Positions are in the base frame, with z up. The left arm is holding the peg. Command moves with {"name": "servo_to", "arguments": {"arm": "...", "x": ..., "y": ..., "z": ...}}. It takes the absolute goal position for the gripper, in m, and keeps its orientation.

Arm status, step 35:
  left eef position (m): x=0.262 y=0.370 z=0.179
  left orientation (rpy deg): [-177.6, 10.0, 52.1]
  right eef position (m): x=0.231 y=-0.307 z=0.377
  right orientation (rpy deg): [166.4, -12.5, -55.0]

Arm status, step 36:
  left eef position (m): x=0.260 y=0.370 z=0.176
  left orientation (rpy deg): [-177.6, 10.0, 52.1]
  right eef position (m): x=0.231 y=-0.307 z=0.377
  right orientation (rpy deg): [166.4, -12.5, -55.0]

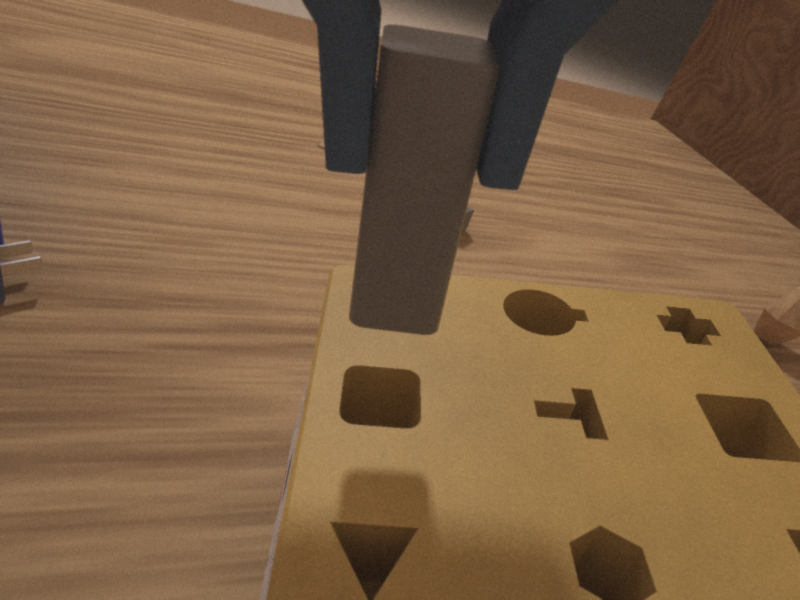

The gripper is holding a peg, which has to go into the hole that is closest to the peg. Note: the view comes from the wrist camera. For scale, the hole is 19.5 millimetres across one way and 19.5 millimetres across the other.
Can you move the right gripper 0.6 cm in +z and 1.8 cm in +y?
{"name": "servo_to", "arguments": {"arm": "right", "x": 0.231, "y": -0.289, "z": 0.383}}
